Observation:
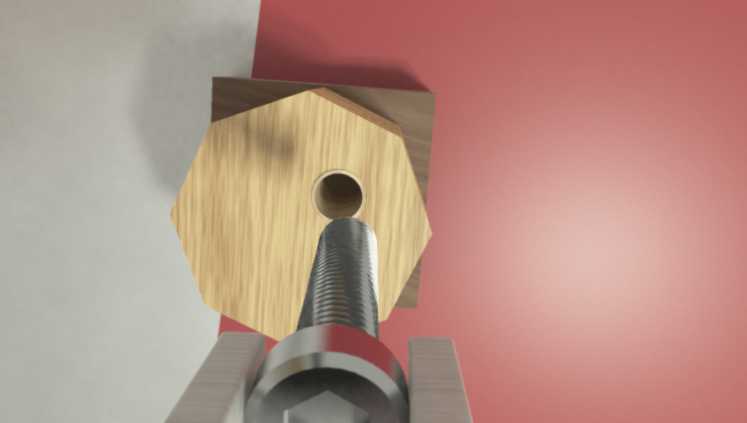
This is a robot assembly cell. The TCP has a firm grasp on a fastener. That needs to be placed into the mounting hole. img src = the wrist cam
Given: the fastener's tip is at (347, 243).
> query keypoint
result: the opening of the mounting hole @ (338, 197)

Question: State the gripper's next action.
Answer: Swing the fastener's back end 4° toward the top of the picture, pivoting on its tip. Shift the fastener 8.1 mm to the left and 3.9 mm toward the top of the picture. Then guide it straight in.
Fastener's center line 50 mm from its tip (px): (341, 296)
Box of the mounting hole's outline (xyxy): [314, 173, 362, 220]
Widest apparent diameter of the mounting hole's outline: 48 px
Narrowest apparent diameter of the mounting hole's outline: 47 px
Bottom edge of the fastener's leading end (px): (347, 269)

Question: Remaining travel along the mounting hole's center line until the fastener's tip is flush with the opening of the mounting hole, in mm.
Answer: Can't tell exactly from nearly end-on: about 51 to 85 mm. A look from the side would help.
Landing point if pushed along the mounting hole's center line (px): (357, 206)
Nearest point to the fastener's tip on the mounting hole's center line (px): (323, 232)
